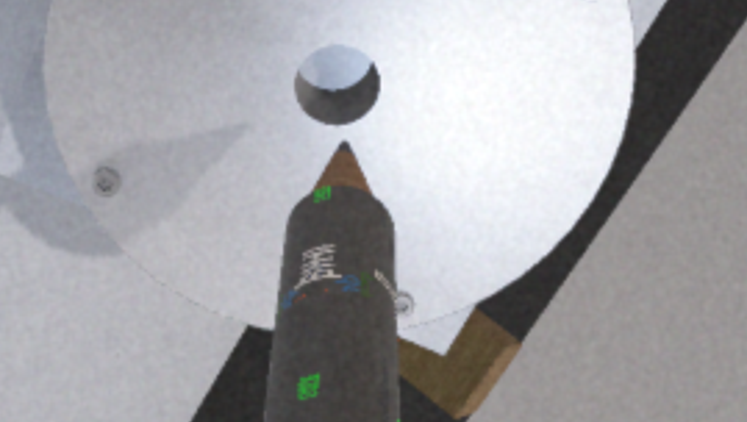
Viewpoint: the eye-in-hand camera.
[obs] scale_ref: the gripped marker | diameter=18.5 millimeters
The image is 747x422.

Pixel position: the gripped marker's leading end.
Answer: (344, 144)
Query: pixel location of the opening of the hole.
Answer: (337, 85)
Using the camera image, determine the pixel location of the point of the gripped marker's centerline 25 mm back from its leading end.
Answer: (341, 206)
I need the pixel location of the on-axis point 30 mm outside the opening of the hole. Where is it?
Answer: (343, 131)
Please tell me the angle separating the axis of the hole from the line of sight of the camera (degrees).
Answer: 18
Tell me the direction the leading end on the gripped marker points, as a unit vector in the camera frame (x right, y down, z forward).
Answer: [0.00, -0.67, 0.74]
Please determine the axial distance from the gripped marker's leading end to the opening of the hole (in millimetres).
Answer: 38.0
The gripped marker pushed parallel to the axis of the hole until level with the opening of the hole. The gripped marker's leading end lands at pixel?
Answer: (336, 85)
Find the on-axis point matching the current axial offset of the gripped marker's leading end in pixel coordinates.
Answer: (345, 145)
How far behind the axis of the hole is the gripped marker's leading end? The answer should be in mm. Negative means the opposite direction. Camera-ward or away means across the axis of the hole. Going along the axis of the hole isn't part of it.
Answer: -0.1
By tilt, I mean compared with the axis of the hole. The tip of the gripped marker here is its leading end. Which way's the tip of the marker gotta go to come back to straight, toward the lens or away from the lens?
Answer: Away
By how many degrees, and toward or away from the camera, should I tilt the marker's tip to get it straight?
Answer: 5 degrees, away from the camera.
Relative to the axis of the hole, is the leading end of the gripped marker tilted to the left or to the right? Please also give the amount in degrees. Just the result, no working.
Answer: 4° right
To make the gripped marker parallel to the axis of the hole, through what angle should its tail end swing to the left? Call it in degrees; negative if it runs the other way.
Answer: -4
